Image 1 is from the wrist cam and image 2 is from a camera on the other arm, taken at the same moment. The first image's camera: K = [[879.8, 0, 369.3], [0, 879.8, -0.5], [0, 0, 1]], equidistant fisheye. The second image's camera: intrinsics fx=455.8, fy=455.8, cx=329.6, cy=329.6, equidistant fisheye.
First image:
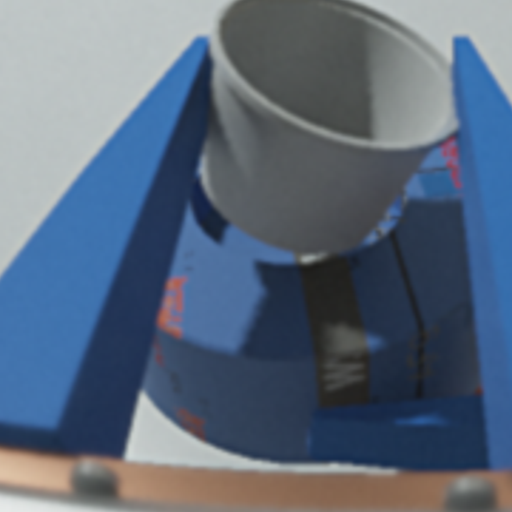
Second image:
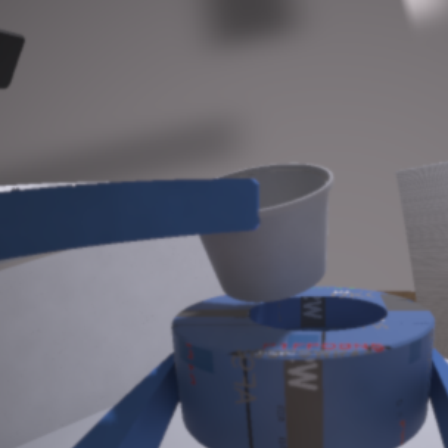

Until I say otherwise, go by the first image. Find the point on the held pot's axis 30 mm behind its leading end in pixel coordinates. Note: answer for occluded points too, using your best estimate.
(340, 64)
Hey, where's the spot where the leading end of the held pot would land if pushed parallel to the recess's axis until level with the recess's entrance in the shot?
(295, 235)
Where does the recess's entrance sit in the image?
(298, 191)
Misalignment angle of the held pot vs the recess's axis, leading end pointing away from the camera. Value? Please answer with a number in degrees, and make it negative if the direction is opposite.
5
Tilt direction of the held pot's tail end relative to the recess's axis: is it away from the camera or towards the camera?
Towards
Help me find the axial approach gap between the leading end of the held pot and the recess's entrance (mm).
12.6 mm
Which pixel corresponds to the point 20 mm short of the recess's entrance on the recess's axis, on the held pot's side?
(293, 113)
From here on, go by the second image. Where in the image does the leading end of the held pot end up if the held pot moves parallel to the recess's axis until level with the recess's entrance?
(274, 309)
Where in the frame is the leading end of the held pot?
(273, 273)
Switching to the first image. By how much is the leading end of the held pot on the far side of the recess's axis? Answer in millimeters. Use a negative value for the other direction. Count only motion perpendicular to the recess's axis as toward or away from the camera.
-15.0
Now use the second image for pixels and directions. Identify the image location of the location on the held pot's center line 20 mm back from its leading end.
(262, 218)
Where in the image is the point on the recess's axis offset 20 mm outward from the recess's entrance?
(317, 251)
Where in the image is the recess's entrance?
(317, 311)
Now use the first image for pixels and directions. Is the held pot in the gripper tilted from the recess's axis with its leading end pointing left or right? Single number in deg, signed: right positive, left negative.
-20
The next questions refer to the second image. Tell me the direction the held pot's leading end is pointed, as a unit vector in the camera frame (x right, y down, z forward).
[0.11, 0.80, 0.59]
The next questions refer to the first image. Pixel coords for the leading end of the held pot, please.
(291, 186)
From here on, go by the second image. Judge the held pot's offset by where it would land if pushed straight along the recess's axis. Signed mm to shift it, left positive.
-14.7 mm
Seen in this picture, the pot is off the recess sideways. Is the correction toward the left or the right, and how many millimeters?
Toward the right, 14.7 mm
